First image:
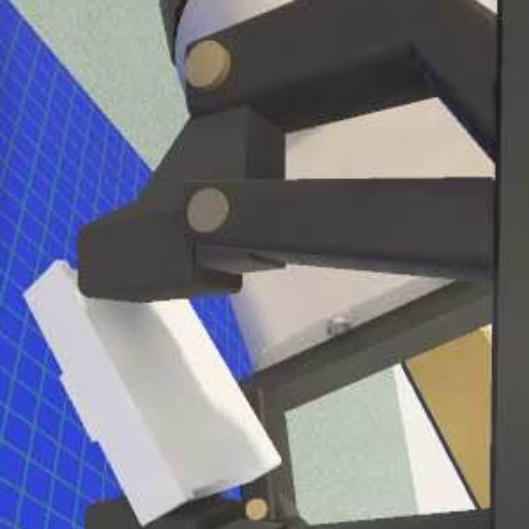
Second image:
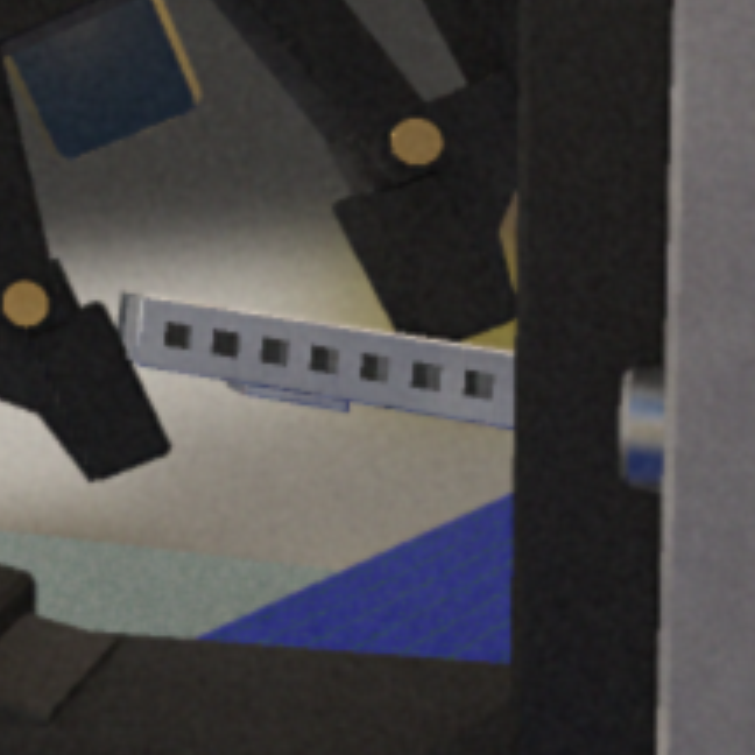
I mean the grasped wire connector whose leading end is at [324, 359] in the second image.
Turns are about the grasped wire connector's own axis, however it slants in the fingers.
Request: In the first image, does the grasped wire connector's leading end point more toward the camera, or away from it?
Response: away
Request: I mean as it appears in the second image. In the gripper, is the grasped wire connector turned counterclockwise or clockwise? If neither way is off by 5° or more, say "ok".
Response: clockwise
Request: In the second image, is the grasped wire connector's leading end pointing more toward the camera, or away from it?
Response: toward
